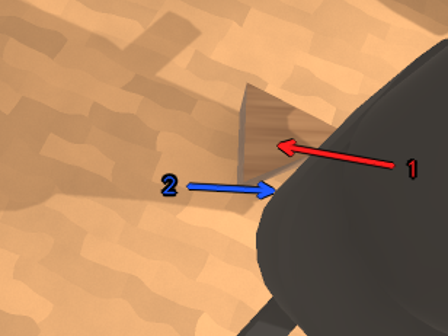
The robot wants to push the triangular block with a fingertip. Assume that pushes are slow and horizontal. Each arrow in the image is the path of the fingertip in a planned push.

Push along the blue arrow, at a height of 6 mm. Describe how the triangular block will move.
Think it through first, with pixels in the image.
The push goes from (189, 186) to (271, 190).
In the image, it goes mostly right.
The center of mass is at (273, 143). Projected to the push's height, it's at (268, 150).
The push's line passes below the center of mass.
Pushing right, below the center of mass, turns it counterclockwise.
Answer: It slides, and turns counterclockwise by about 60° (seen from above).
